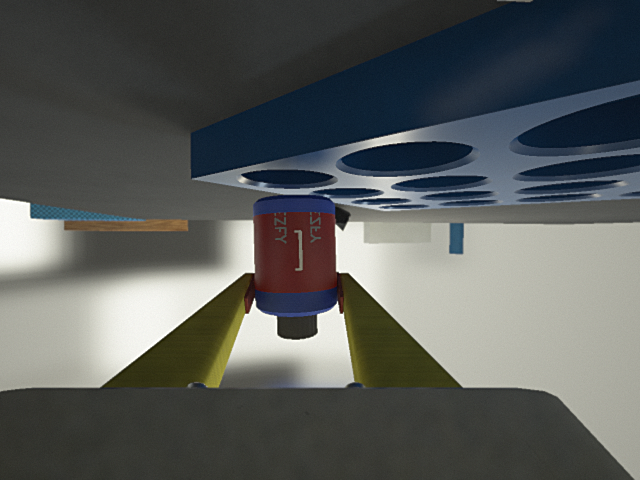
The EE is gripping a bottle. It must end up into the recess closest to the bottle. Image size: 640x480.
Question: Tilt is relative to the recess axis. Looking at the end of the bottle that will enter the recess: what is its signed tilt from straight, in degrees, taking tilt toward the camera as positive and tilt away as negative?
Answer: -2°
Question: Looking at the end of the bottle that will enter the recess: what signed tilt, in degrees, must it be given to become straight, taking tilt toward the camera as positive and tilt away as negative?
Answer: 2°
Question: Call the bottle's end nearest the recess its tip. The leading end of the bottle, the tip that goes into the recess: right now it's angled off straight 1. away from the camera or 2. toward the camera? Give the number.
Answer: 1
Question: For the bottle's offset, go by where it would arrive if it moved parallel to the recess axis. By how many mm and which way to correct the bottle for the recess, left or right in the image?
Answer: 2.8 mm left
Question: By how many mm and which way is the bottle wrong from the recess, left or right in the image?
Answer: 2.8 mm right
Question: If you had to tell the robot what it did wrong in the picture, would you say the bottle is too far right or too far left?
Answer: I'd say it's too far right.
